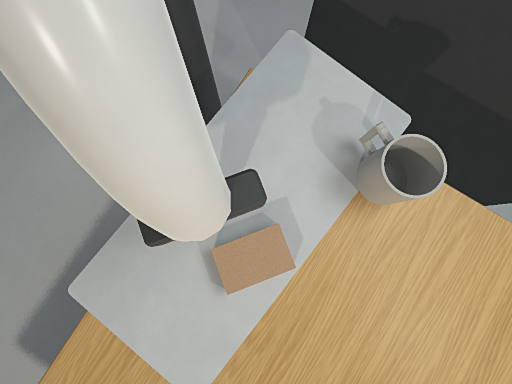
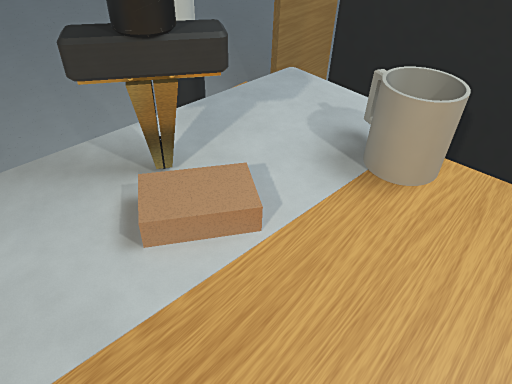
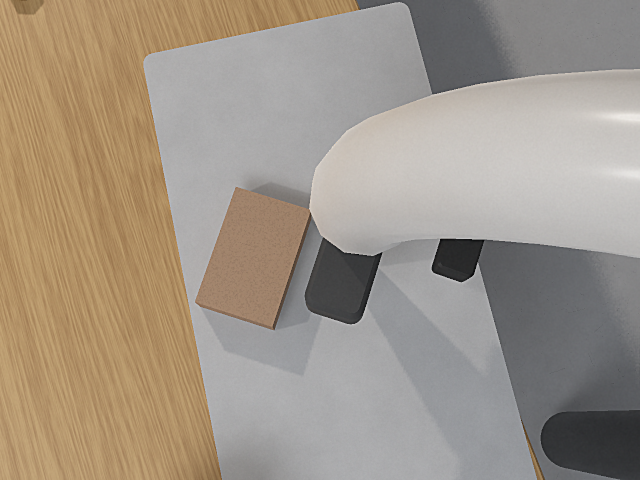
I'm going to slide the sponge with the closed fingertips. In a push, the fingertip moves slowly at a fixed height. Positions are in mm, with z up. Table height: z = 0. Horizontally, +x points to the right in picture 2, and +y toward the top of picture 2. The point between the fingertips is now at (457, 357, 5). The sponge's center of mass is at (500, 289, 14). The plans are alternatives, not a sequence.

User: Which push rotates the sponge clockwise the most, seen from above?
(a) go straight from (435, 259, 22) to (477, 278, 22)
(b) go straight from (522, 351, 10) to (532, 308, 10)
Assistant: (b)
